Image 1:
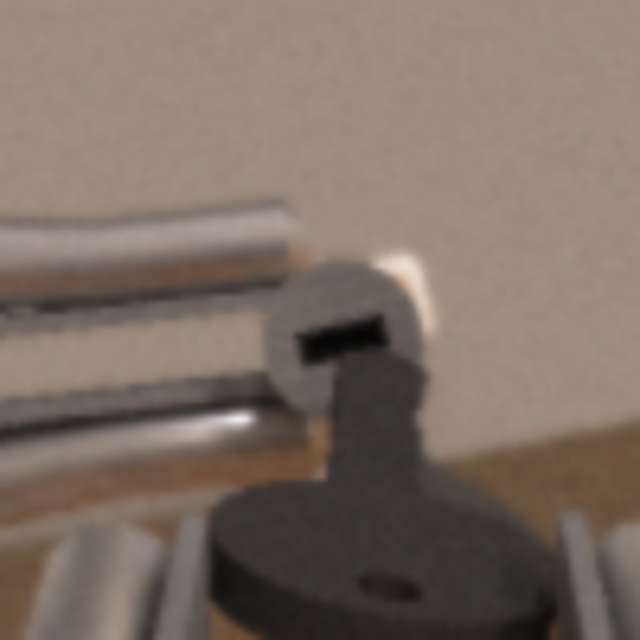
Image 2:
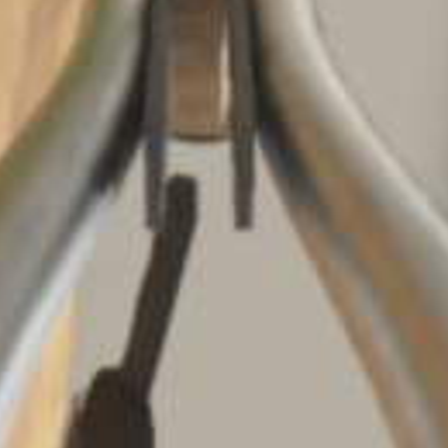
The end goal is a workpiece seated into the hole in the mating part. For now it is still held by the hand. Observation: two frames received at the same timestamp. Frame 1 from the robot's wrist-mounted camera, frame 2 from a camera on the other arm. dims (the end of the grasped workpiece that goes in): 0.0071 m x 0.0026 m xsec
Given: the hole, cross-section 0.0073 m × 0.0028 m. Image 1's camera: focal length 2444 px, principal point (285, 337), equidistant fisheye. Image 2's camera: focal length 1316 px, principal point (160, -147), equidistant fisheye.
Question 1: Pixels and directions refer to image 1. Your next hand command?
Tilt the workpiece's tail end 12.3 degrees toward the top of the picture, pivoting on its leading end. Roll it 23.8 degrees anticlockwise, as seen from its tail end. Shift the workpiece 3 mm to the left and 1 mm toward the top of the picture. Then guide it straight in.
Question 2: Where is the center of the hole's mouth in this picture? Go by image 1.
(342, 340)
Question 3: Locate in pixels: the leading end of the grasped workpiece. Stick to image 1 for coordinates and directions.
(381, 368)
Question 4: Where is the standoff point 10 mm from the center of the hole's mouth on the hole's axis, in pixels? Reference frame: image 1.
(337, 350)
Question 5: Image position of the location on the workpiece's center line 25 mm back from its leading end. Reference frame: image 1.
(382, 478)
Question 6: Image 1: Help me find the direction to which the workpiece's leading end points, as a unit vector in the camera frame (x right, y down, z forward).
[0.04, -0.28, 0.96]
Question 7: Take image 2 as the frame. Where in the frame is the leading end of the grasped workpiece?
(186, 178)
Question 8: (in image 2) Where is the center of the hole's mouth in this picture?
(201, 118)
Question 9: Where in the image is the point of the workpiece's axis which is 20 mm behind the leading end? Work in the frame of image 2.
(150, 315)
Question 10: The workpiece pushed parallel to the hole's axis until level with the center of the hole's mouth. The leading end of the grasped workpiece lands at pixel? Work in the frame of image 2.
(186, 107)
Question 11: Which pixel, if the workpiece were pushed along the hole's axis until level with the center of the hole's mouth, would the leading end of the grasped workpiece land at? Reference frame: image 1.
(384, 358)
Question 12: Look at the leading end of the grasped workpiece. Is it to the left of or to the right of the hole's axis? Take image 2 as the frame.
Left
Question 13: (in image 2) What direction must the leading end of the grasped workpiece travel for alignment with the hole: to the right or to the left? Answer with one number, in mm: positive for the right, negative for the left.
2
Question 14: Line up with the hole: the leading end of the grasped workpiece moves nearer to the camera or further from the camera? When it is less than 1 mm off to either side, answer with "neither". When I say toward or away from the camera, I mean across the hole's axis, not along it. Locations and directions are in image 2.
Nearer
